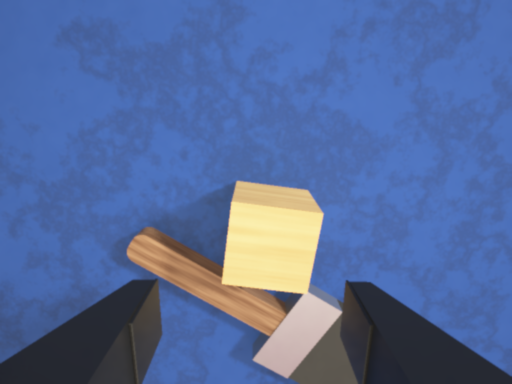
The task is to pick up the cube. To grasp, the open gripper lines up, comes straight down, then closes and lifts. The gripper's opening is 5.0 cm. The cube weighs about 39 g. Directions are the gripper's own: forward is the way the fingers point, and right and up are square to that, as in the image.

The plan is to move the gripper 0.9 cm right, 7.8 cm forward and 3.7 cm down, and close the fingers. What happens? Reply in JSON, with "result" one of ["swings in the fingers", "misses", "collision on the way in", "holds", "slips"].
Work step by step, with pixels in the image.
Open fingertips: (223, 277) and (313, 278)
Their height above the table: 1.5 cm
Way in: clear.
The fingers overlap it by 2.5 cm from their tips.
They meet a corner or a slope.
That's too steep for friction to hold.
Answer: {"result": "slips"}

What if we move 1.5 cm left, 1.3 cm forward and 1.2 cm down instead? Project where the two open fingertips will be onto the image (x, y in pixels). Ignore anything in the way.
(129, 313) and (282, 315)
